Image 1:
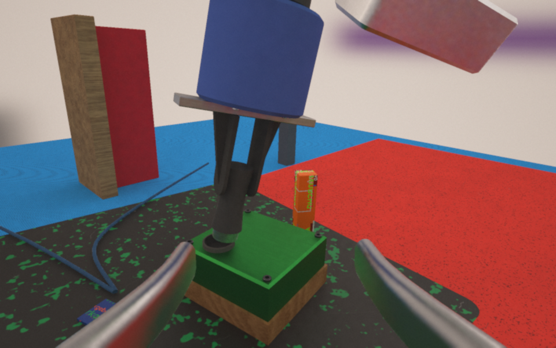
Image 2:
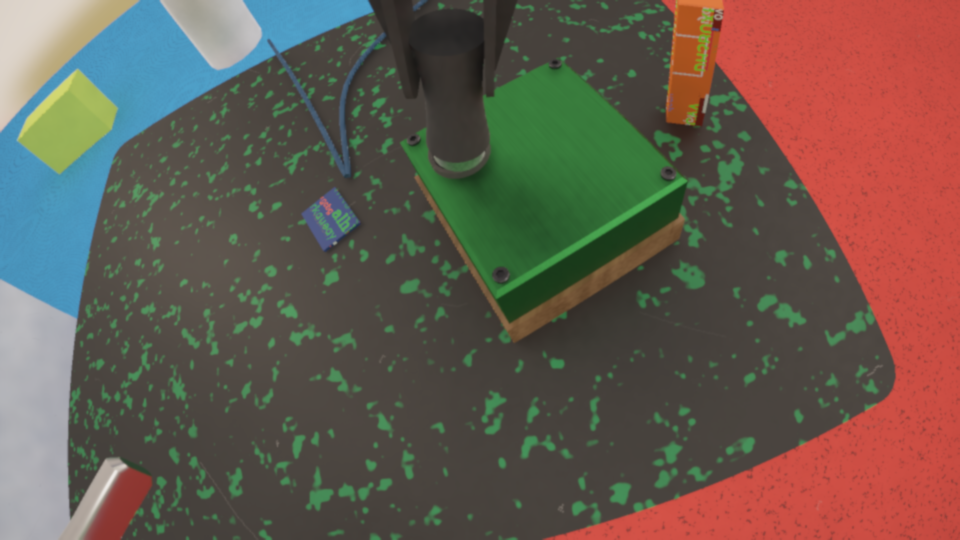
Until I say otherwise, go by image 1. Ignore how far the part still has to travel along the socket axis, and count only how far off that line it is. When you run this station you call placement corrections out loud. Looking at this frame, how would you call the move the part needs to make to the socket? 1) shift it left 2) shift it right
1
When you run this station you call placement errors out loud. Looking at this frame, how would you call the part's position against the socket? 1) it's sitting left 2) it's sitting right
2
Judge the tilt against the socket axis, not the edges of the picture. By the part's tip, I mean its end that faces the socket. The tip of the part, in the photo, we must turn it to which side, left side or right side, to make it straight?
right
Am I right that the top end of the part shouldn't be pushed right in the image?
Yes
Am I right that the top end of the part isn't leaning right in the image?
No
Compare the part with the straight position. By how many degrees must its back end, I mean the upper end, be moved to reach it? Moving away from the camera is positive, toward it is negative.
-2°
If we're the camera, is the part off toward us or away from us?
toward us
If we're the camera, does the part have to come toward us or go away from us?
away from us
